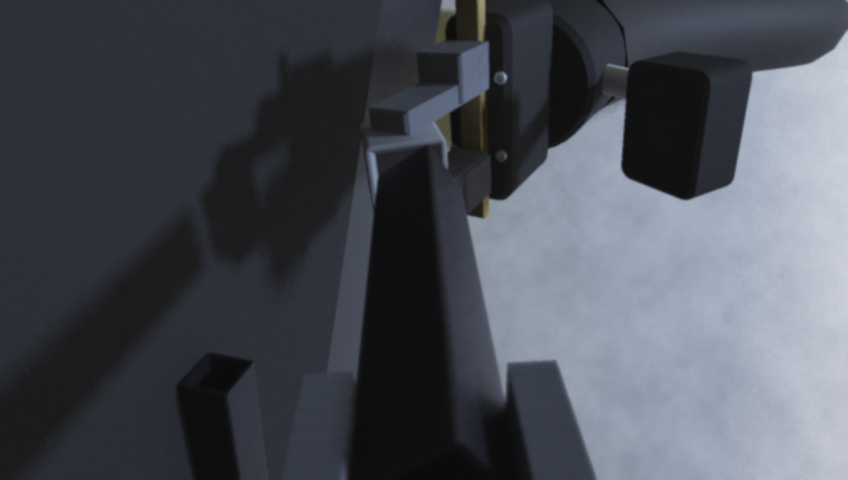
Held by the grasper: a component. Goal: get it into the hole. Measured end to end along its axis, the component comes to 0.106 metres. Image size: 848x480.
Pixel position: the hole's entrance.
(409, 180)
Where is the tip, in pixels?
(419, 185)
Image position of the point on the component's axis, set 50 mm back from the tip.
(425, 278)
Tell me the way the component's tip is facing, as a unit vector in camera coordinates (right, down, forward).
[-0.03, -0.52, 0.85]
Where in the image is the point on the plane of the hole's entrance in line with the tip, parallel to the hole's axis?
(414, 171)
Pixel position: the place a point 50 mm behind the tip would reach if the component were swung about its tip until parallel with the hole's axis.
(453, 270)
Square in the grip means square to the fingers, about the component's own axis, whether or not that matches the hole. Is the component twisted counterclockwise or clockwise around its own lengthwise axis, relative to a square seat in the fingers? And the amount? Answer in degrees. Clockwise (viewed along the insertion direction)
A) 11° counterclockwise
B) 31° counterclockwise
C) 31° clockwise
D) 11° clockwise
B
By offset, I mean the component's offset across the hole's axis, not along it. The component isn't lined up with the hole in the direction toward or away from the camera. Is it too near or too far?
Too near
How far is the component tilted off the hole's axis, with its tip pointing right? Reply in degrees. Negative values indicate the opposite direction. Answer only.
8
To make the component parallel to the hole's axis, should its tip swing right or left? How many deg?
left, 8°
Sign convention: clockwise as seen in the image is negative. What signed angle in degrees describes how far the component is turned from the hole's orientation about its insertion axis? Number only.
30
